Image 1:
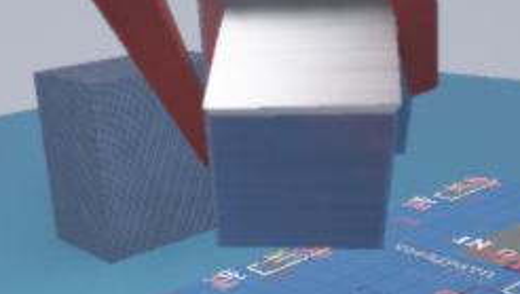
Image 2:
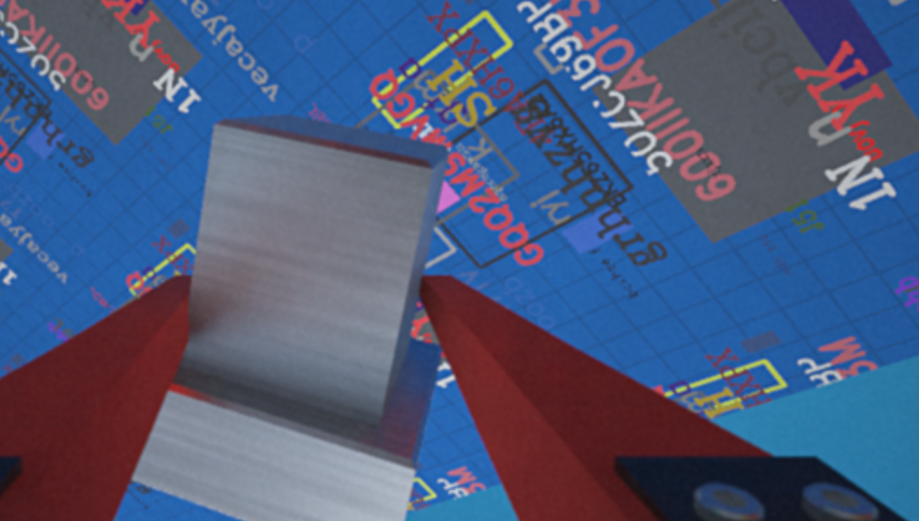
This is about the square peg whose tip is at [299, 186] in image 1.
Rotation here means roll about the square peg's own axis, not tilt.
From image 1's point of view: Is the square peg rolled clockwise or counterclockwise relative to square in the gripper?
clockwise
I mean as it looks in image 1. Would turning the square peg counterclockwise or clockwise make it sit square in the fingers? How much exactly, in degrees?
16° counterclockwise
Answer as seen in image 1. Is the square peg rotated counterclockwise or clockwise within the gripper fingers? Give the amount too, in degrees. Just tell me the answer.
16° clockwise
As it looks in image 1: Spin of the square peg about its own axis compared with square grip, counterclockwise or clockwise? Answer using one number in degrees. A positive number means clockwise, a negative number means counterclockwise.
+16
